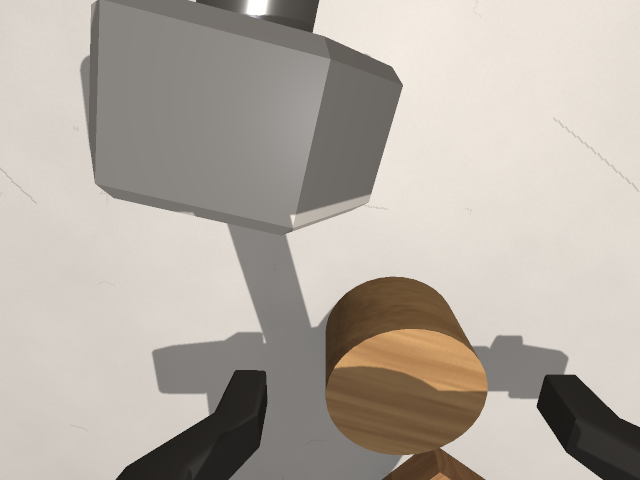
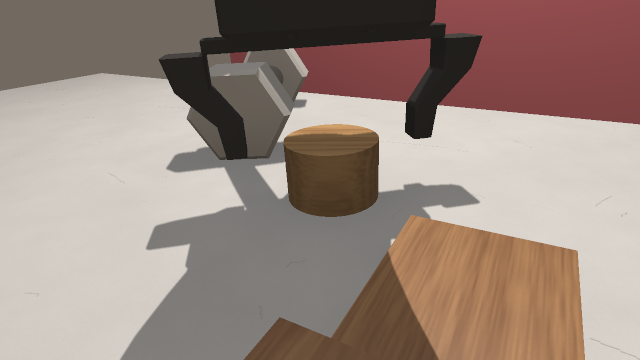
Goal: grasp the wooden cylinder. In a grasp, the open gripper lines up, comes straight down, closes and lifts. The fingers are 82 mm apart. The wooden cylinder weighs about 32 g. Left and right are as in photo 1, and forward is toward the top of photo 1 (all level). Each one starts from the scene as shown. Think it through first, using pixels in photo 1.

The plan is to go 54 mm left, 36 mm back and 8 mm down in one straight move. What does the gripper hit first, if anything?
Path of the gripper's tip: [403, 389] to [238, 453]
Height above the table: 28 mm to 20 mm
After 22 mm, a finger hits the wooden cylinder at [472, 401].
Answer: The wooden cylinder

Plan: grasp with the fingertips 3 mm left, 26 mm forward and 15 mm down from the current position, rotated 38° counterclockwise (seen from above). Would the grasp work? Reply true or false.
Open fingertips: [288, 353] and [509, 211]
Their height above the table: 13 mm
Way in: clear.
The fingers overlap it by 18 mm from their tips.
They only catch its edge, so the first finger pushes it aside.
Answer: false

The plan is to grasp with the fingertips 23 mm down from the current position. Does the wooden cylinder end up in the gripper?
Open fingertips: [275, 341] and [507, 344]
Their height above the table: 5 mm
Way in: clear.
The fingers overlap it by 26 mm from their tips.
Width at the pads: 46 mm
Once gripped, the pads press on it head-on.
Weight: about 32 g
Center of mass: [397, 362], 0 mm horizontally from the middle of where it's gripped
The pads can hold that.
Answer: Yes.
